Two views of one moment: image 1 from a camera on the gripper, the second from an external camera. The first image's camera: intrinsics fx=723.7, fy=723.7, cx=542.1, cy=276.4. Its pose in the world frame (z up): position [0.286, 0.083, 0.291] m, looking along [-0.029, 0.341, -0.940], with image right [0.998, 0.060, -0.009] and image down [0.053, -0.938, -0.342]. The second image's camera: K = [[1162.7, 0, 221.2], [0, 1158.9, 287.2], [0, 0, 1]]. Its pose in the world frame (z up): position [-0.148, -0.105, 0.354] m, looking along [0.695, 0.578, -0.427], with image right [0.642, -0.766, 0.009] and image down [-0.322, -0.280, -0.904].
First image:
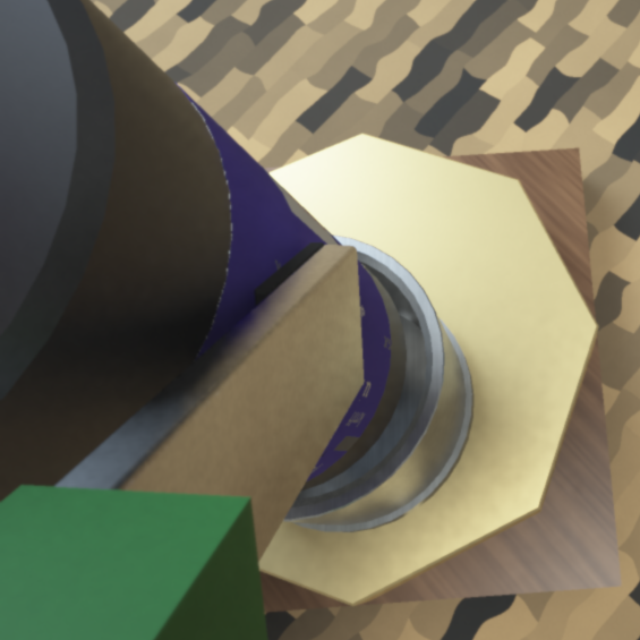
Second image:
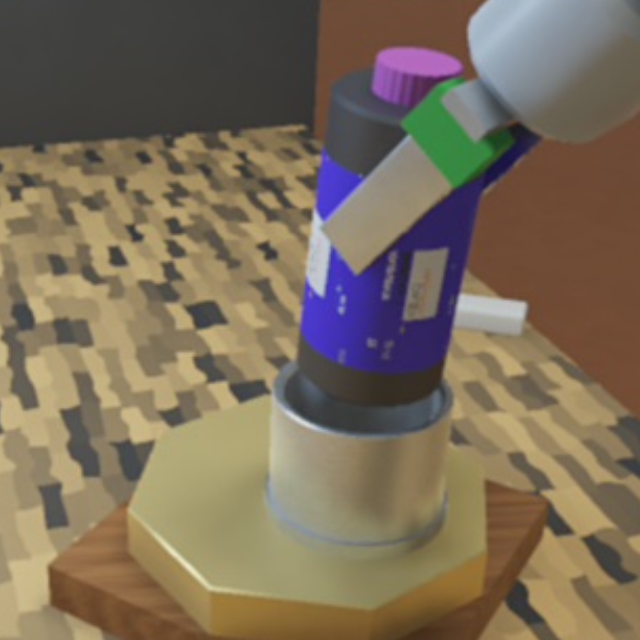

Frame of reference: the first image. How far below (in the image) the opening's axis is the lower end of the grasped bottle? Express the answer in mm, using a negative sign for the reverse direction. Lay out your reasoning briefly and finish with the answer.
Leading end at [284, 364], opening at [298, 367]
Gap along the axis ≈ 10.9 mm
Pushed straight in, it lands at [298, 374]
Its miss has a component of 7.2 px down in the image
Scale that way ≈ 3.81 px/mm
Offset = 7.2 / 3.81 = 1.9 mm
Final answer: 1.9

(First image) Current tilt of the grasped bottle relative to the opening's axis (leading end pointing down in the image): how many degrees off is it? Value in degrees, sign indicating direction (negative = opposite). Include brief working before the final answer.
Leading end at [284, 364]
50 mm back along its center line: [179, 328]
If it were straight, that would be at [188, 301]
The difference has a component of 26.9 px down in the image
At about 5.41 px/mm, that's 26.9 / 5.41 = 5.0 mm
Its back end leans asin(5.0 / 50) = 6° that way, so its leading end points up in the image
Final answer: -6

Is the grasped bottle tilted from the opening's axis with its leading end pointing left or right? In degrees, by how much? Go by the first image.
right, 1°

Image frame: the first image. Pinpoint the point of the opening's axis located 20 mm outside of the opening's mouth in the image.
[270, 347]

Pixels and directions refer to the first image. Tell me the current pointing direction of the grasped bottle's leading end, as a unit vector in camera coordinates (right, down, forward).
[0.03, 0.25, 0.97]

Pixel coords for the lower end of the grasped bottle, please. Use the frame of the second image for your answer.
[368, 367]

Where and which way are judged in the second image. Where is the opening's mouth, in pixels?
[362, 388]

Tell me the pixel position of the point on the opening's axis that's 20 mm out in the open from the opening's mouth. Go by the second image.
[365, 347]

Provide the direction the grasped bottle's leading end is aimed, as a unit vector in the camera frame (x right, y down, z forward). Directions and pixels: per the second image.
[-0.08, 0.87, 0.49]

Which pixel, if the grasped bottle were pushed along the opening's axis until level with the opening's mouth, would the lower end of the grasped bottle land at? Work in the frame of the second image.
[366, 390]
